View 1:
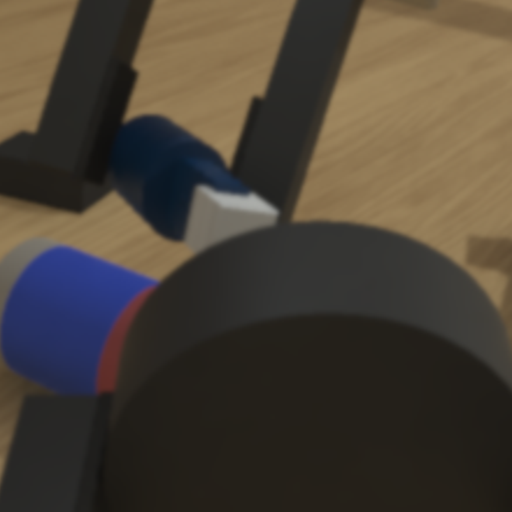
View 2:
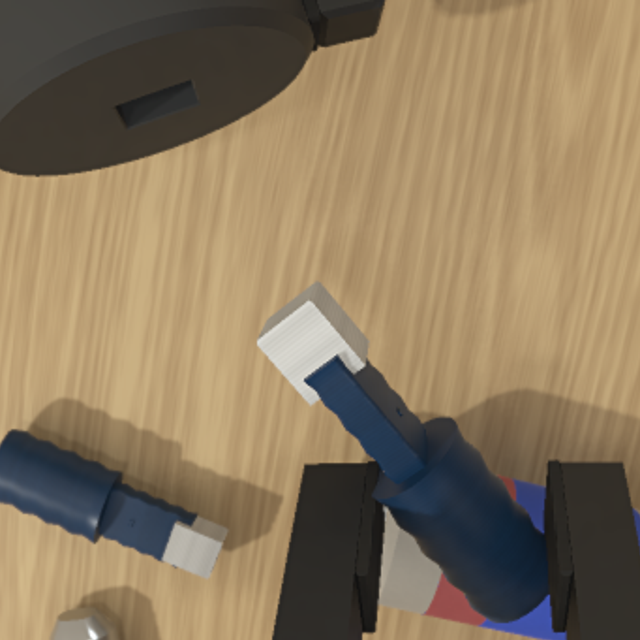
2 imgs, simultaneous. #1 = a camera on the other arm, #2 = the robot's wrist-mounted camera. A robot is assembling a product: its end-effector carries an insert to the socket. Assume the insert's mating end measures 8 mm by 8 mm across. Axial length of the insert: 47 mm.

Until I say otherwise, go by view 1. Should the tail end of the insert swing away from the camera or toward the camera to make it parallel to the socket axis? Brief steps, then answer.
Leading end at [243, 239]
30 mm back along its center line: [173, 181]
If it were straight, that would be at [247, 130]
The difference has a component of 40.5 px away from the camera
At about 5.87 px/mm, that's 40.5 / 5.87 = 6.9 mm
Its tail end leans asin(6.9 / 30) = 13° that way, so its leading end points toward the camera
Answer: Toward

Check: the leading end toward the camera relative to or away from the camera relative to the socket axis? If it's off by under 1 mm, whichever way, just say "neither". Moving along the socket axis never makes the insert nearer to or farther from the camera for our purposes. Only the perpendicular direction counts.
neither

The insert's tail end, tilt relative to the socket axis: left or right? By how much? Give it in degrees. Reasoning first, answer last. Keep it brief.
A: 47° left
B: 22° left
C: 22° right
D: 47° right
Leading end at [243, 239]
30 mm back along its center line: [173, 181]
If it were straight, that would be at [247, 130]
The difference has a component of 74.6 px left
At about 6.73 px/mm, that's 74.6 / 6.73 = 11.1 mm
Its tail end leans asin(11.1 / 30) = 22° that way, so its leading end points right
Answer: B

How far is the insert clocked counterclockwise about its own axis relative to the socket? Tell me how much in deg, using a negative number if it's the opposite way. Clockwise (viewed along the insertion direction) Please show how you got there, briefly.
Across its leading end, its midline runs from [236, 267] to [250, 210]
Matched to the socket, that would run from [245, 267] to [241, 210]
So it's rolled about 18° counterclockwise
Answer: 18
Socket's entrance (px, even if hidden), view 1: [304, 384]
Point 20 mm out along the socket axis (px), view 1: [300, 276]
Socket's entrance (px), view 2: [158, 105]
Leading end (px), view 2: [287, 310]
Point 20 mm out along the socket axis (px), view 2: [207, 262]
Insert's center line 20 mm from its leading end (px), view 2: [394, 436]
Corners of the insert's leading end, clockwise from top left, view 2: [267, 319], [316, 281], [308, 300], [256, 340]
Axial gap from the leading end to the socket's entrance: 28.3 mm
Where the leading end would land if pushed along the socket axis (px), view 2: [214, 85]
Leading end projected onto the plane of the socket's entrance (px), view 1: [238, 384]
